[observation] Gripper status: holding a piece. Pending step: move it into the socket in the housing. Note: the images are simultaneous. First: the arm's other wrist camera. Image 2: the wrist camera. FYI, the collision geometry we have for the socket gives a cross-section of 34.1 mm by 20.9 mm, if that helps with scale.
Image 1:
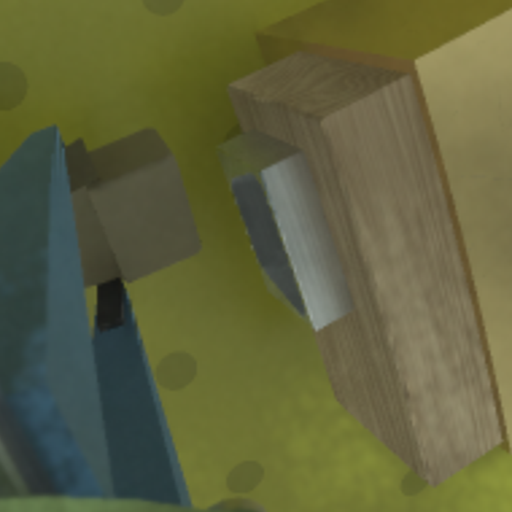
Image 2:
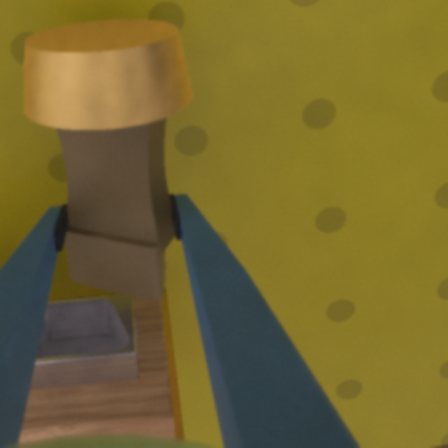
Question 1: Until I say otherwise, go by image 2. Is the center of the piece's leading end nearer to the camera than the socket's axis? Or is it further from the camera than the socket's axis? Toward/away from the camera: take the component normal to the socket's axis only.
Further

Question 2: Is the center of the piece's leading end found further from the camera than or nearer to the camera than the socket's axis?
Further

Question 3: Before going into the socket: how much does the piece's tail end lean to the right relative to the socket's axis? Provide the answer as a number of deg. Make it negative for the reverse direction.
0.9

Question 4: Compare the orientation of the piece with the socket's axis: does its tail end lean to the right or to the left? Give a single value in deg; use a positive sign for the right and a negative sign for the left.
0.9

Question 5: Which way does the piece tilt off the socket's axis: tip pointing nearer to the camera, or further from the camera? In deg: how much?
Nearer, 5.7°

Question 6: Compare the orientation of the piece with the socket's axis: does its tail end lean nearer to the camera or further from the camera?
Further

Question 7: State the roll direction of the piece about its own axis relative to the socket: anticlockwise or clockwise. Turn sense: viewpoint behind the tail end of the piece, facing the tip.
Clockwise

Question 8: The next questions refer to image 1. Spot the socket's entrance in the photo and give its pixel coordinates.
(264, 237)

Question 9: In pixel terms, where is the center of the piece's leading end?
(175, 181)

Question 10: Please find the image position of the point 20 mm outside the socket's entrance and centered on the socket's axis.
(178, 280)

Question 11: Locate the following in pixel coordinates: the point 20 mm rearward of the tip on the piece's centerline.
(85, 219)

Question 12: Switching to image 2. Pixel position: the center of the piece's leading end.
(125, 274)

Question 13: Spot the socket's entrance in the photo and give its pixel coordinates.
(72, 326)

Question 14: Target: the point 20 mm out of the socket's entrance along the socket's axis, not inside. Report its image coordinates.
(63, 273)

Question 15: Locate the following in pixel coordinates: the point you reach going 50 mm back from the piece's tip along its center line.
(110, 120)

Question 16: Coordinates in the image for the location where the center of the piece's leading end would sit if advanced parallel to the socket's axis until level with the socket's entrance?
(129, 304)

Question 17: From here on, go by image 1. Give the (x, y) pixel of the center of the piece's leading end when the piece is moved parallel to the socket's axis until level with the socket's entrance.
(225, 157)
